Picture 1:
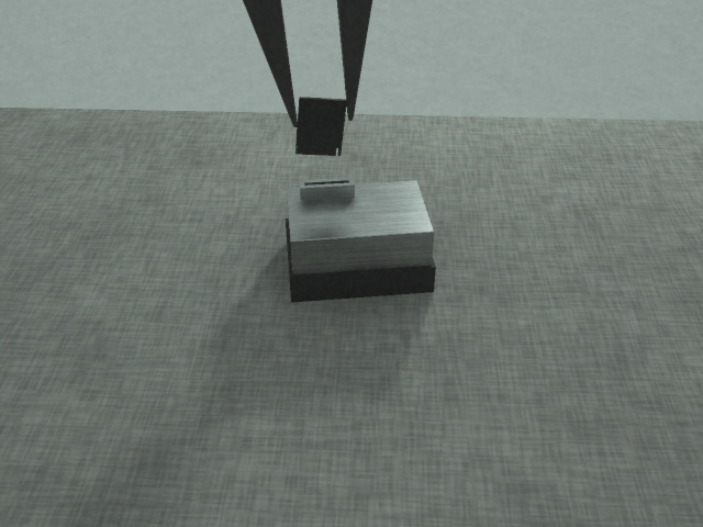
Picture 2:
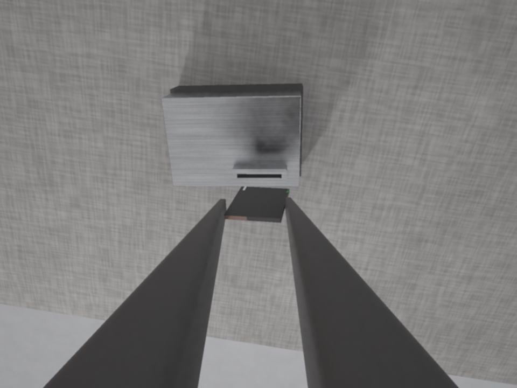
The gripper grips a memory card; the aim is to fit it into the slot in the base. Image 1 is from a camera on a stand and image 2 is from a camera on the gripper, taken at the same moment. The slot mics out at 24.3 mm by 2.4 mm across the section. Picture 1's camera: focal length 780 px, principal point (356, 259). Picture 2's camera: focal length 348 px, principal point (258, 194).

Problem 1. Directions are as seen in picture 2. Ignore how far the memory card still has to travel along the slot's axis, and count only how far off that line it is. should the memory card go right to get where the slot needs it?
no
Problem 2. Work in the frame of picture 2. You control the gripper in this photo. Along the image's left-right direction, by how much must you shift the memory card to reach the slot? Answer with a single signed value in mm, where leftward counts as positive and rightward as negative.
+4.3 mm
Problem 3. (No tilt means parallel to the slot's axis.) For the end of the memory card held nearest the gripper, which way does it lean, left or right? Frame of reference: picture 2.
left
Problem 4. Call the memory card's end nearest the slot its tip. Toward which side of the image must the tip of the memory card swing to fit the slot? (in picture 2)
Left
